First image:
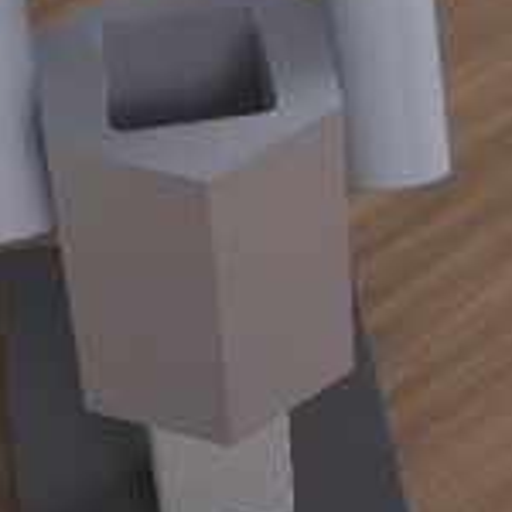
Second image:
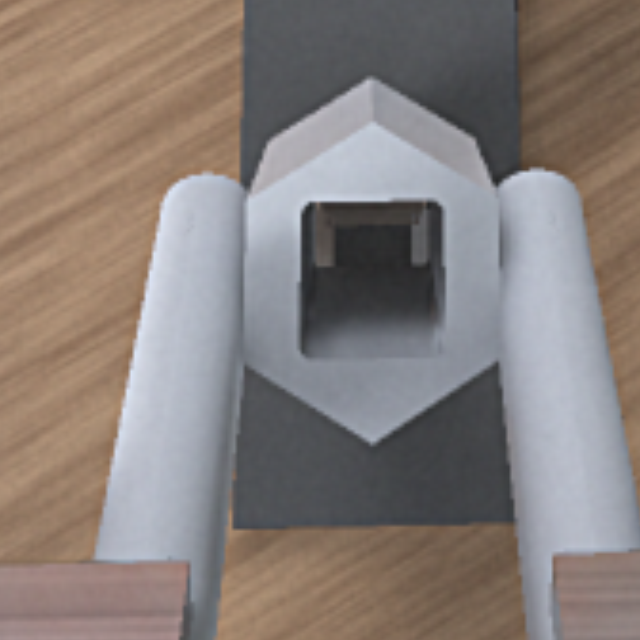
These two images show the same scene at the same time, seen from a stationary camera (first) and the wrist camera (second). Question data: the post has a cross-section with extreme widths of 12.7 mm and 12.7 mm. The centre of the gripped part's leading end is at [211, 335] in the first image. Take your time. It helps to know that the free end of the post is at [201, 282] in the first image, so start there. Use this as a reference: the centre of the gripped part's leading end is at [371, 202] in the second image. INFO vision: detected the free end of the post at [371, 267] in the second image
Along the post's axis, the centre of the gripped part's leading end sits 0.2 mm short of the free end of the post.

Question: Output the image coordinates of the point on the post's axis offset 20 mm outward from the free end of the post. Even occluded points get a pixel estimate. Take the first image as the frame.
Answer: [185, 120]
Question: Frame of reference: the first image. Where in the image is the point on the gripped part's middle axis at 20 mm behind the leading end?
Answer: [195, 173]
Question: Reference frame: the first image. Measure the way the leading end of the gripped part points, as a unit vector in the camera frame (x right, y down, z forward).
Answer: [-0.05, 0.72, 0.70]
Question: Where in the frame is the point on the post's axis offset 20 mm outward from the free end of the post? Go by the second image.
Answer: [372, 321]
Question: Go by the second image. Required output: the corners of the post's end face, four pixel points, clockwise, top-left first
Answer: [325, 217], [418, 216], [419, 318], [324, 320]
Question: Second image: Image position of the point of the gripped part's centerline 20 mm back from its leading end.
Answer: [372, 247]
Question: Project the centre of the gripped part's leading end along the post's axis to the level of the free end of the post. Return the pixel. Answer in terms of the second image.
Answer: [371, 202]
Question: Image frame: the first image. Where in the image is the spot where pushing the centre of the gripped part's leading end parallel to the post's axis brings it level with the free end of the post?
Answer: [211, 336]
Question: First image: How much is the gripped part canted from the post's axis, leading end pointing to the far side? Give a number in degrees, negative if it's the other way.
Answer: 0
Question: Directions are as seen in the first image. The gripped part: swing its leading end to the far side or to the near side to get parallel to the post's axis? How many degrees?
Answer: 0°
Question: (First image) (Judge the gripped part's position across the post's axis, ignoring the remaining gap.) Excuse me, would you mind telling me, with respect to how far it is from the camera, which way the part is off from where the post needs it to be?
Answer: Too near the camera
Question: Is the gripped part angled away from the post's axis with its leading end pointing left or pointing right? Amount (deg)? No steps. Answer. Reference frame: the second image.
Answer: 0°
